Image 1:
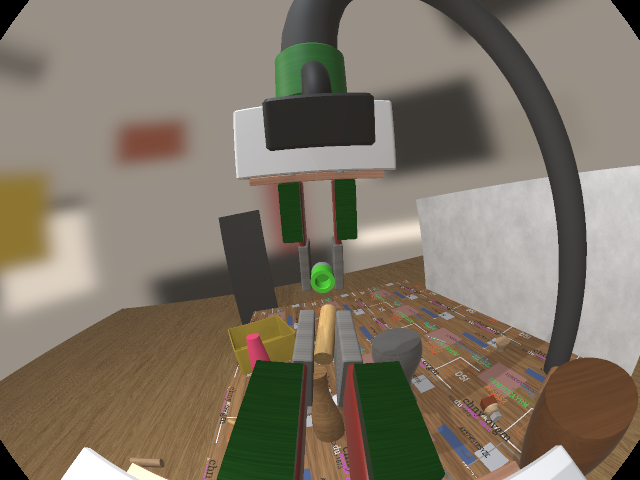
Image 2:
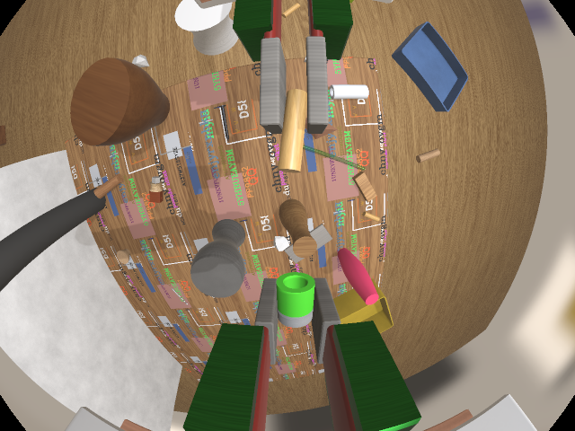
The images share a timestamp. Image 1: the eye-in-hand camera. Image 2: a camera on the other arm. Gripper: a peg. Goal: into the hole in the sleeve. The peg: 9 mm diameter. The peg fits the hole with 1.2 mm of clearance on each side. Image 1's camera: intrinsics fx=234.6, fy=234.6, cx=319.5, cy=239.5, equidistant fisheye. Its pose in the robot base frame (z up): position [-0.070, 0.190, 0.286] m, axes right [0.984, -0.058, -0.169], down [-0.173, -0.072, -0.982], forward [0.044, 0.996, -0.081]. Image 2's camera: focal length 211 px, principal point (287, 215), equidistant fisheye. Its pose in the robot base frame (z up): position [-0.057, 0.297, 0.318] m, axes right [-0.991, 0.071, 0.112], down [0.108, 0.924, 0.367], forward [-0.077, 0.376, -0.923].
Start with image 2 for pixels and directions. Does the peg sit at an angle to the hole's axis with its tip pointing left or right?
left
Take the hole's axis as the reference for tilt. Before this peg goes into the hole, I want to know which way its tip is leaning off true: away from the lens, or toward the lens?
Toward the lens
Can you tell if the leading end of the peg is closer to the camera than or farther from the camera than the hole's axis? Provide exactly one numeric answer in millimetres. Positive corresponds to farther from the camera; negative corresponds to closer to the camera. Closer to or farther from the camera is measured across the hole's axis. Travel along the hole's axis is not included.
-3.4
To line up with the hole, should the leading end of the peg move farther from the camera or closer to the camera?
farther
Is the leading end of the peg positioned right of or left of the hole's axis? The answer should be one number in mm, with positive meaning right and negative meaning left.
-3.0
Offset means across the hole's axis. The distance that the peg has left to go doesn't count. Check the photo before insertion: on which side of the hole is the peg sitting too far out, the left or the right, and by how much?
The left, 3.0 mm
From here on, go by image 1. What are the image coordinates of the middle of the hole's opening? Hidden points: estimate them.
(322, 281)
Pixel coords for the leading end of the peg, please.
(328, 310)
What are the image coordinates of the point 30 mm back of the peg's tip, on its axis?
(324, 352)
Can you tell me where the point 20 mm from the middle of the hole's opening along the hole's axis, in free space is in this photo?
(323, 292)
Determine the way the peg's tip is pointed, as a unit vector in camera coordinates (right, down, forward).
[0.10, -0.39, 0.92]
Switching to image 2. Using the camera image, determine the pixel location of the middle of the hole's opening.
(295, 281)
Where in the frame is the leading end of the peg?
(288, 170)
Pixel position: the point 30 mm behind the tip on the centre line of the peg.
(296, 102)
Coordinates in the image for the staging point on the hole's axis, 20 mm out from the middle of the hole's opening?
(296, 243)
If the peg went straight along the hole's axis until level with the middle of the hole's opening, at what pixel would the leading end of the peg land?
(289, 285)
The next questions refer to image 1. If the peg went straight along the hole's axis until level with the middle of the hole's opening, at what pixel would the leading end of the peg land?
(326, 277)
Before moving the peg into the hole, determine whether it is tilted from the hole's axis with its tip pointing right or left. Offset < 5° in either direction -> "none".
right
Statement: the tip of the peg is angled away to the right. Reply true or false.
true
